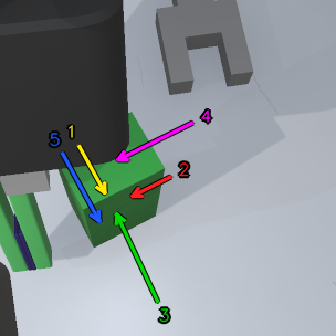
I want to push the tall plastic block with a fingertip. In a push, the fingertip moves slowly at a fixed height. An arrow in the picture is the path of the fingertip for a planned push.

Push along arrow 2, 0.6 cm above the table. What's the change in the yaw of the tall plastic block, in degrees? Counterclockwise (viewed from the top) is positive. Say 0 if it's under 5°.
0
